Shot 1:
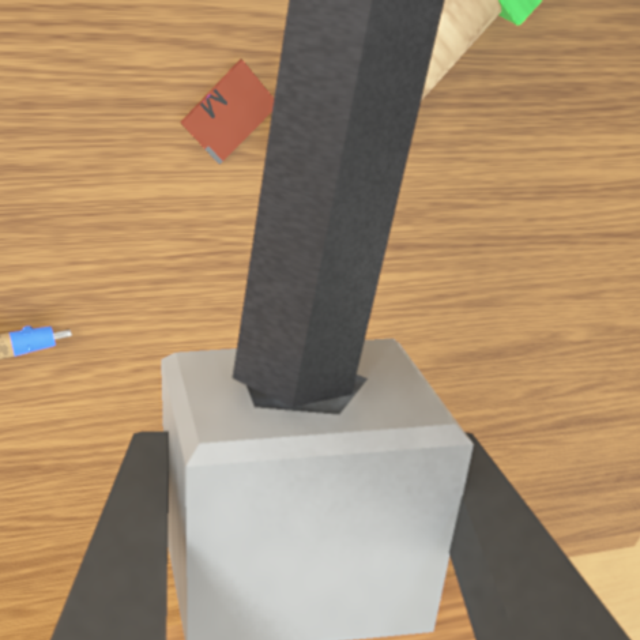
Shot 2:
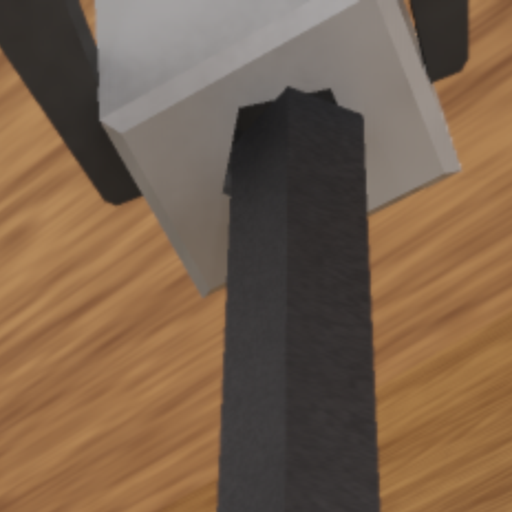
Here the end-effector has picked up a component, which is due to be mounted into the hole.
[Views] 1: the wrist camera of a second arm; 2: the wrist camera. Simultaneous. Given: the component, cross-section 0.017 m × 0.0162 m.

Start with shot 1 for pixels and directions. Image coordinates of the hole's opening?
(301, 383)
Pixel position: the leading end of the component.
(291, 378)
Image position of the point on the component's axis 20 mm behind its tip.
(317, 241)
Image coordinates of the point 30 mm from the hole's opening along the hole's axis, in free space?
(317, 173)
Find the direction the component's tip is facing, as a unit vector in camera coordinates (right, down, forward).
[-0.10, 0.83, 0.55]
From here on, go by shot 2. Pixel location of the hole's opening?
(290, 157)
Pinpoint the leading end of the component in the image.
(300, 149)
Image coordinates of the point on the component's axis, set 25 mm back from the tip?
(301, 270)
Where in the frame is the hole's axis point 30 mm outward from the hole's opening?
(315, 287)
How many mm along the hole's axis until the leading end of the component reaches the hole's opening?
1.6 mm
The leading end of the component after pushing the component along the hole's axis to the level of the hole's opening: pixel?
(299, 143)
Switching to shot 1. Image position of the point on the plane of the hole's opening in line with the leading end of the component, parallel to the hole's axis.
(290, 388)
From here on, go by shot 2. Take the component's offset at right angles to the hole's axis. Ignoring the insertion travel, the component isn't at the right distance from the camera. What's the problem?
It's too close to the camera.
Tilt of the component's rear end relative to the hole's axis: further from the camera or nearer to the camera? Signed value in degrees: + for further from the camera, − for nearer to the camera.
2
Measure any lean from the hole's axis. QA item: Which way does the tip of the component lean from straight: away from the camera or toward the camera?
The tip leans 2° toward the camera.
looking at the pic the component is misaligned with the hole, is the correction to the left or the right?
to the left
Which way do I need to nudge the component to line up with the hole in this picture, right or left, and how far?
Left, 1.5 mm
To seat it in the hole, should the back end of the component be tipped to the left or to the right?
right
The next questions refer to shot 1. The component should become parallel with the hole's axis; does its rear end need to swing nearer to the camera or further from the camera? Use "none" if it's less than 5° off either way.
none
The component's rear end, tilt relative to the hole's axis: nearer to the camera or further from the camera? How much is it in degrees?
3° further
